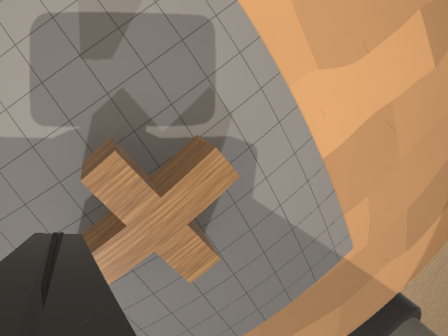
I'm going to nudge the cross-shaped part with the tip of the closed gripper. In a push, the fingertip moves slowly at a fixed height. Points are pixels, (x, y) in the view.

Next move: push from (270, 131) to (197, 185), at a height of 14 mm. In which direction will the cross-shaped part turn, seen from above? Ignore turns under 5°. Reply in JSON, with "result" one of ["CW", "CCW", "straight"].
{"result": "straight"}
